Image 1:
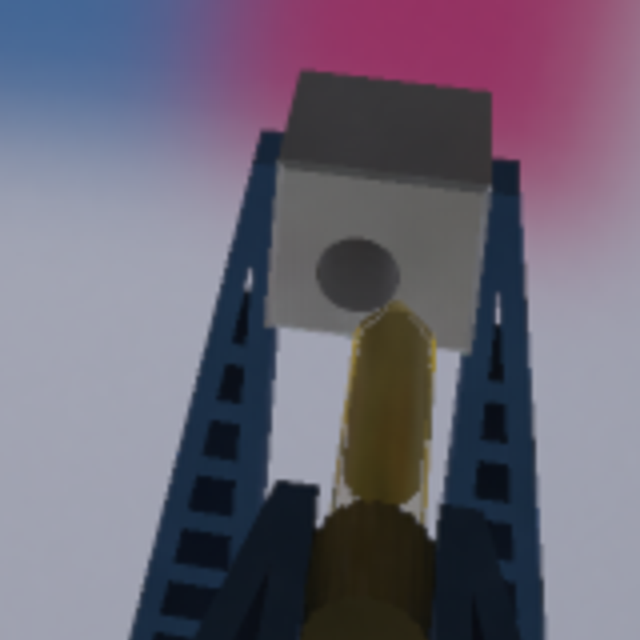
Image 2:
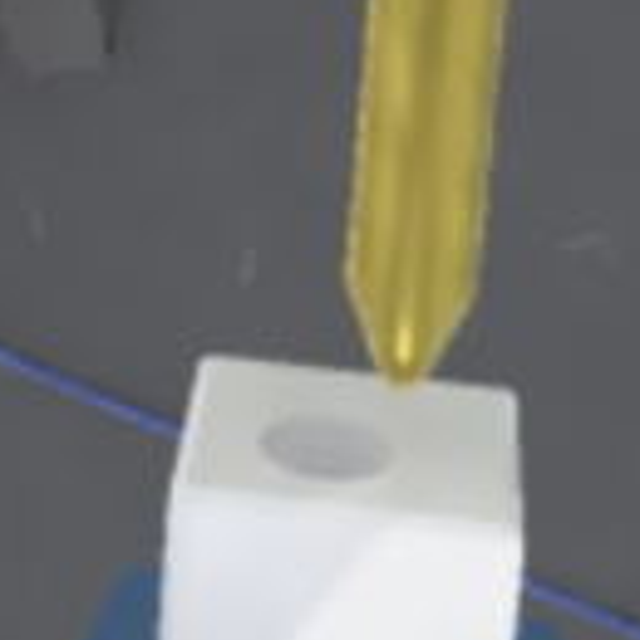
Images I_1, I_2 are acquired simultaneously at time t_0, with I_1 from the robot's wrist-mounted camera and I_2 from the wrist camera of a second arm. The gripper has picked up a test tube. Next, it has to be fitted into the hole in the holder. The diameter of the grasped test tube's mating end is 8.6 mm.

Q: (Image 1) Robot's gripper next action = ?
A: Shift the test tube 4.7 mm to the left. Then guide it straight in.
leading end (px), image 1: (398, 309)
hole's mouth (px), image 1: (357, 275)
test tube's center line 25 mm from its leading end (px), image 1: (385, 440)
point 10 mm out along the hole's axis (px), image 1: (351, 321)
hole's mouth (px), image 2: (326, 446)
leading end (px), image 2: (401, 389)
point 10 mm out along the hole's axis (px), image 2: (337, 315)
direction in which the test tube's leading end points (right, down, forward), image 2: [-0.05, 0.96, 0.26]
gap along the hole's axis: 5.3 mm
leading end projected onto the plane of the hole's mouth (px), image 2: (394, 458)
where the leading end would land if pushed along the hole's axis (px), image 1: (400, 285)
